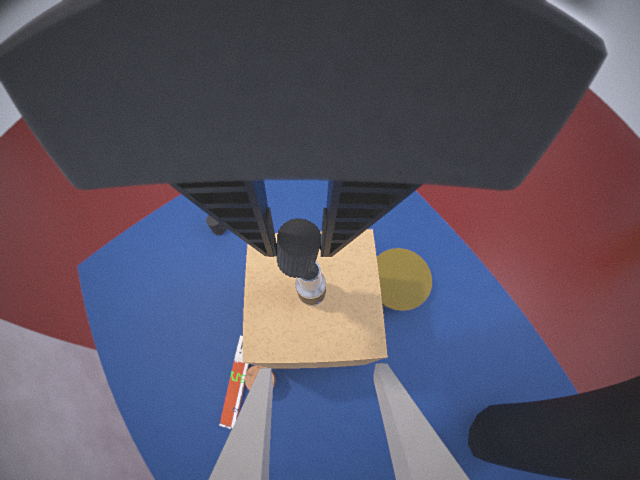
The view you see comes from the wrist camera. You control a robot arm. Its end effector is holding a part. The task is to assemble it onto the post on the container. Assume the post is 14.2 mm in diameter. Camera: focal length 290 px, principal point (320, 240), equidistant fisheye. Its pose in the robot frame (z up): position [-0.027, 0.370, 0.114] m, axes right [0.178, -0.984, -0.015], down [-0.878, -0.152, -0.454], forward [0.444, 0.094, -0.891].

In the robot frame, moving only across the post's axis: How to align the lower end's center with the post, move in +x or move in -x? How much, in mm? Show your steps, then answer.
Move right ≈ 6.0 mm, along [0.37, -0.93, 0.00]
Move away from the camera ≈ -2.9 mm, along [0.93, 0.37, 0.00]
x: 6.0 × 0.37 + -2.9 × 0.93 = -0.5 mm
=> -x, 0.5 mm
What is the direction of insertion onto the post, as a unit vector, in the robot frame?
[0.00, 0.00, -1.00]
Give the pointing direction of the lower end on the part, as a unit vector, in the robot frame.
[-0.07, 0.15, -0.99]
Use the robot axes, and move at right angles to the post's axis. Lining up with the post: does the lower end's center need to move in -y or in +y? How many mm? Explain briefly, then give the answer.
Move right ≈ 6.0 mm, along [0.37, -0.93, 0.00]
Move away from the camera ≈ -2.9 mm, along [0.93, 0.37, 0.00]
y: 6.0 × -0.93 + -2.9 × 0.37 = -6.7 mm
=> -y, 6.7 mm
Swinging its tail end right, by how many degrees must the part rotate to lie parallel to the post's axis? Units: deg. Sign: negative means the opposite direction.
-9
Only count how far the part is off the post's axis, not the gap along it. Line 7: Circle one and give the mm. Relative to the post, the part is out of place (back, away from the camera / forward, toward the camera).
Back, away from the camera, 2.9 mm
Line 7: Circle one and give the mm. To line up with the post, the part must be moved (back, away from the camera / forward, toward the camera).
Forward, toward the camera, 2.9 mm
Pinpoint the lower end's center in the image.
(295, 260)
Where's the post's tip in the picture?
(308, 270)
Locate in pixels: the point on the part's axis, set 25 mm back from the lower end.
(299, 237)
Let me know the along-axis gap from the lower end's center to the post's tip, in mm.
11.1 mm
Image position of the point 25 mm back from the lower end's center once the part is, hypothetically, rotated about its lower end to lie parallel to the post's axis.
(291, 239)
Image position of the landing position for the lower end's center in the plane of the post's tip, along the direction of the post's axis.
(297, 267)
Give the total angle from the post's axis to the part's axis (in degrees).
9 deg
